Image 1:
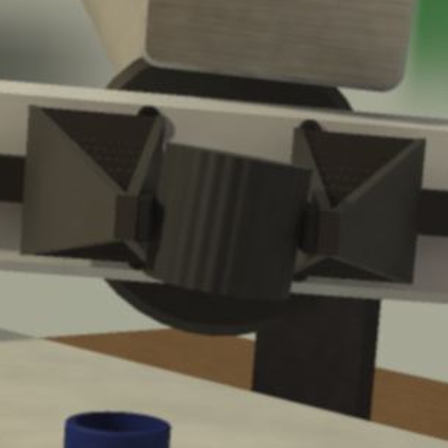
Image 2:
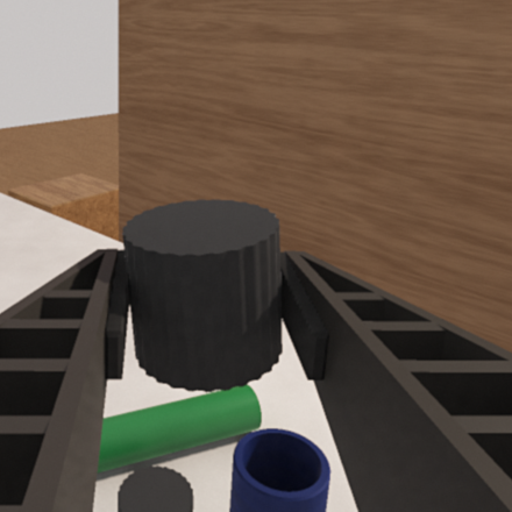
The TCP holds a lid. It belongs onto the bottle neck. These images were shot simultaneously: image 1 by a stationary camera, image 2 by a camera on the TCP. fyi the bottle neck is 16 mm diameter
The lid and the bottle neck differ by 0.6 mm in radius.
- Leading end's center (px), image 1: [216, 284]
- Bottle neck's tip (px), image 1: [118, 422]
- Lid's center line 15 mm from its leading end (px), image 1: [233, 187]
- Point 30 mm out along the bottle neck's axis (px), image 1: [132, 226]
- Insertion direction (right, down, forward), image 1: [-0.08, 0.99, 0.11]
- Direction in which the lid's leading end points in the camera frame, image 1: [-0.18, 0.98, 0.11]
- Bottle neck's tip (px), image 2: [281, 460]
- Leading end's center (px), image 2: [208, 345]
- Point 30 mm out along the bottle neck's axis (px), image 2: [296, 296]
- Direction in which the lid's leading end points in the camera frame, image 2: [0.07, 0.96, 0.27]
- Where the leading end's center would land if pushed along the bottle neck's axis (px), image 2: [202, 464]
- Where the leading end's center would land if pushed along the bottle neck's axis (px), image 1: [205, 426]

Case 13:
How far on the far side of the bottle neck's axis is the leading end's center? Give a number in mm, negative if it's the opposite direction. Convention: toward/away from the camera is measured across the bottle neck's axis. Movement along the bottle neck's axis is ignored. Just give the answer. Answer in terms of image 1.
+0.6

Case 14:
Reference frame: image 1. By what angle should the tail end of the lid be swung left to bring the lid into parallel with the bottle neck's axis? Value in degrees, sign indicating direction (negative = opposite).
+5.7

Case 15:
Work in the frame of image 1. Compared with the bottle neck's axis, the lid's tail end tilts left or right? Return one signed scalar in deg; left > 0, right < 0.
-5.7

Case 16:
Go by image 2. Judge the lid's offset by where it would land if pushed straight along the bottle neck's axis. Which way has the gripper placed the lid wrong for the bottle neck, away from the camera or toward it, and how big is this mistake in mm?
Toward the camera, 3.5 mm.
